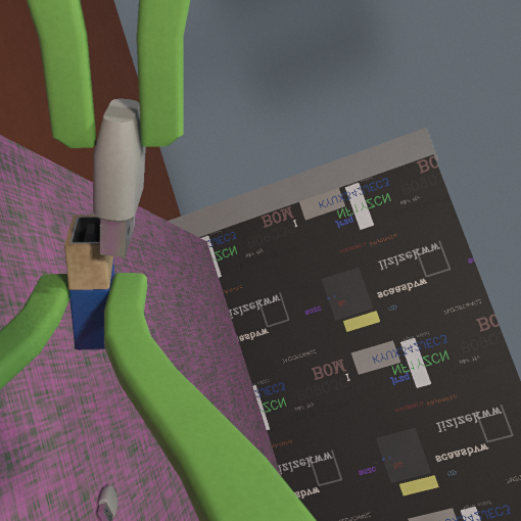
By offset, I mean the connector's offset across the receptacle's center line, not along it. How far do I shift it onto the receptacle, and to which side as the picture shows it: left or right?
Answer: 5.4 mm to the left
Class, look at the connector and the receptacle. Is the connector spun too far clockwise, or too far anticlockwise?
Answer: clockwise
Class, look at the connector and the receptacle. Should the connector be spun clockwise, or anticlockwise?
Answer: anticlockwise
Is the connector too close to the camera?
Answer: Yes.
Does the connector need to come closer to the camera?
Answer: No.
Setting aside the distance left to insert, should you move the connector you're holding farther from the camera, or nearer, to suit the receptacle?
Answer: Farther
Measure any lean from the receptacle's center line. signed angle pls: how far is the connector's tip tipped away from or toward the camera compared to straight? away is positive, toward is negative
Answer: +7°
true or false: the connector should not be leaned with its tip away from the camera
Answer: true
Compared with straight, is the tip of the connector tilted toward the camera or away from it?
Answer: The tip is tilted 7° away from the camera.
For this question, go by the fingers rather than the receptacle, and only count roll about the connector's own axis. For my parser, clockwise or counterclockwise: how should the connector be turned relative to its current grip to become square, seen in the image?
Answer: counterclockwise
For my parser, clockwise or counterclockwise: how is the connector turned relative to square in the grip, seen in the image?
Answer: clockwise
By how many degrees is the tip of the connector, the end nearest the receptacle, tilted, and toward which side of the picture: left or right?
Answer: 4° to the left
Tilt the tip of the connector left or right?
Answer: Right
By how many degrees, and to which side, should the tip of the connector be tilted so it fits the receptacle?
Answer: 4° to the right
